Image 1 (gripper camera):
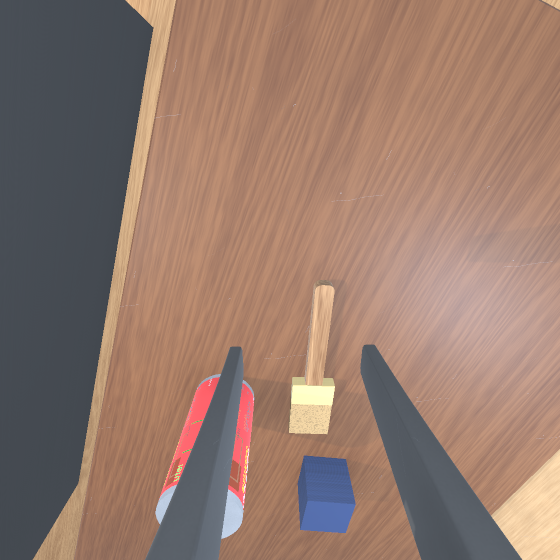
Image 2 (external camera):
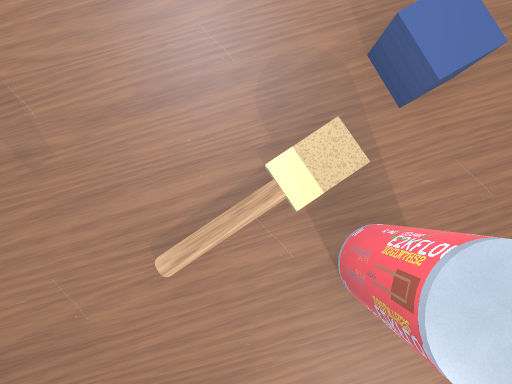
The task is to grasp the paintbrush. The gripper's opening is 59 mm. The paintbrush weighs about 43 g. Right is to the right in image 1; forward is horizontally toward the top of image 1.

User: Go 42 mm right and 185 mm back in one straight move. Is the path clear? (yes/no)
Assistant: yes
